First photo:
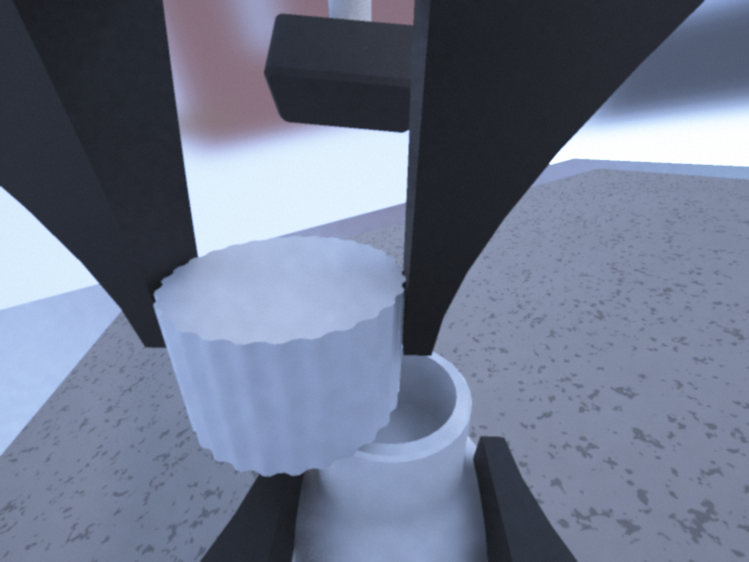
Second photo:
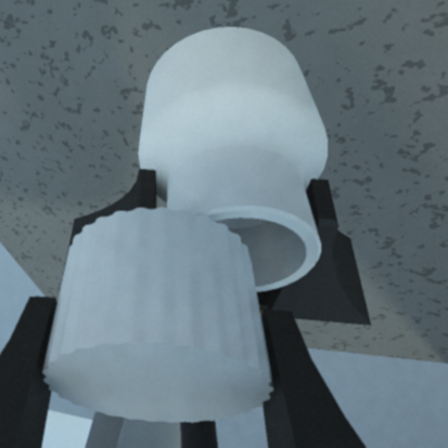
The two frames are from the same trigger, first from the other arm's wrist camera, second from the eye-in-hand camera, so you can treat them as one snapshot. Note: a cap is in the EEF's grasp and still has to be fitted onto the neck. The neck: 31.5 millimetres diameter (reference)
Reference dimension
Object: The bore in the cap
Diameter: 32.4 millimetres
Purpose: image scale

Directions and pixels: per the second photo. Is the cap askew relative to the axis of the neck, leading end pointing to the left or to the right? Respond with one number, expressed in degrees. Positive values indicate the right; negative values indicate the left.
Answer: -2
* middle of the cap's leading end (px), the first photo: (300, 383)
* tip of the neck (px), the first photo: (389, 387)
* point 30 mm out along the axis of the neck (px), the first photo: (389, 242)
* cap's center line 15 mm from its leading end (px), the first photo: (293, 316)
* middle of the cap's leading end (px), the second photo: (158, 264)
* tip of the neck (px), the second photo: (240, 256)
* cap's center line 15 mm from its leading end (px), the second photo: (156, 338)
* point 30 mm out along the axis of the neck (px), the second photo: (261, 431)
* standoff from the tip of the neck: 2.3 mm
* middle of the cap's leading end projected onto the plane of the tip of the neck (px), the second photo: (158, 254)
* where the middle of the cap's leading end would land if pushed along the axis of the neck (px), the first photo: (301, 392)
